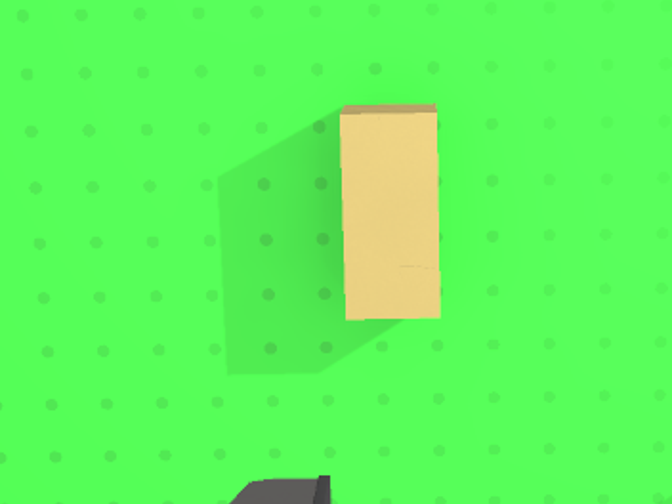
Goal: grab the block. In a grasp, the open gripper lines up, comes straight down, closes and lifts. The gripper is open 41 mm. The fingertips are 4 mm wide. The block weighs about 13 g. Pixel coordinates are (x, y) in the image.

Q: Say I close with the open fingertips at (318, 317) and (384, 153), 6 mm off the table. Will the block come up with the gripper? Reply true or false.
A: false
